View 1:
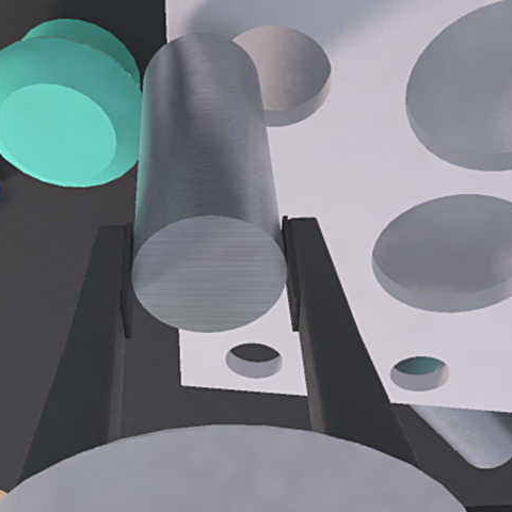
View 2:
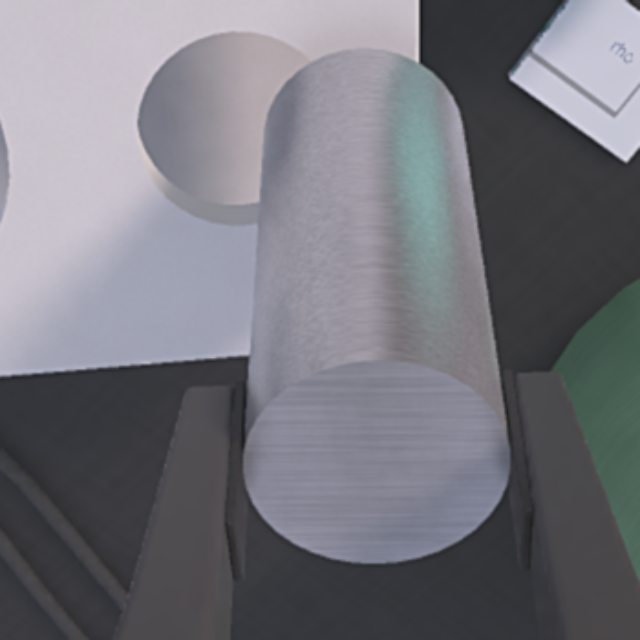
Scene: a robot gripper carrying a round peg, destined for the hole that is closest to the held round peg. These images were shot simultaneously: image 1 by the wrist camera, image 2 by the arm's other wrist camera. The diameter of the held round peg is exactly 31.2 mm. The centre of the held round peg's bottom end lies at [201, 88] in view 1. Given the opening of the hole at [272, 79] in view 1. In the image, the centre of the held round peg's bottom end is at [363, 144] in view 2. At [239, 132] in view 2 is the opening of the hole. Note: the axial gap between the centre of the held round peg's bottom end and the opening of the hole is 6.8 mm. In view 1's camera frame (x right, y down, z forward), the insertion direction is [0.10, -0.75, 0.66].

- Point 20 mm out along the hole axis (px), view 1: [269, 123]
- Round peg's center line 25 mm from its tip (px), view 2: [366, 229]
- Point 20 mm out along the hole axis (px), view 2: [249, 185]
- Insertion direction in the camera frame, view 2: [-0.15, -0.60, 0.79]
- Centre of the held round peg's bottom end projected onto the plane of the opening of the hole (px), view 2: [357, 127]
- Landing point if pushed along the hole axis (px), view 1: [204, 73]

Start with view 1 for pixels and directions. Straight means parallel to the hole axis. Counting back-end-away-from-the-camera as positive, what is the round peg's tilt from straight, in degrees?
-6.3 degrees

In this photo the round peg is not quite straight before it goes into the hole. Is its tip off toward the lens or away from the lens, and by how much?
Away from the lens, 6.3°

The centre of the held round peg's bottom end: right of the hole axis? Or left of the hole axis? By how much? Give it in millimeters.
Left, 18.8 mm

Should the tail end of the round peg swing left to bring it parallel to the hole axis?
Yes

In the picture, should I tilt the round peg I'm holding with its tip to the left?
No

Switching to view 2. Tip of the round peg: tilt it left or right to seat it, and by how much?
Left by 8.3°

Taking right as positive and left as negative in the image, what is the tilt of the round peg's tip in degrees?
8.3°
